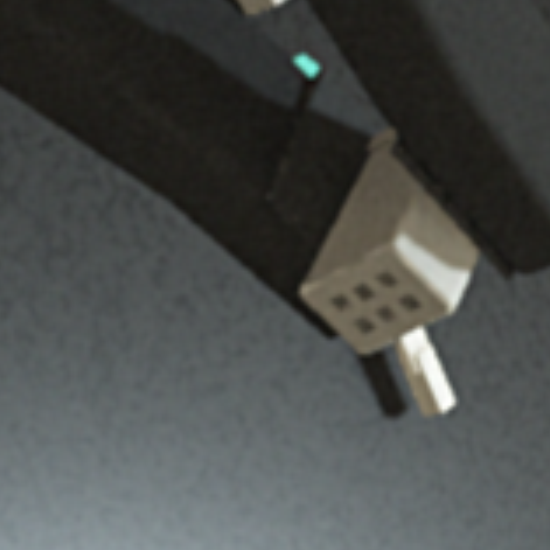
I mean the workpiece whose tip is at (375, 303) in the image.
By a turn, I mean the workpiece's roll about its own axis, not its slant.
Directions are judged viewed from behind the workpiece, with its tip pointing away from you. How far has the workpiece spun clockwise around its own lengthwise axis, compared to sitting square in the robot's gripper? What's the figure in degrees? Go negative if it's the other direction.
8
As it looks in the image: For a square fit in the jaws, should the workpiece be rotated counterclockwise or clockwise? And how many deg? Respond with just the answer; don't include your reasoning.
Clockwise, 8°
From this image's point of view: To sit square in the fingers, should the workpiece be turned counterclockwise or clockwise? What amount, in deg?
Clockwise, 8°
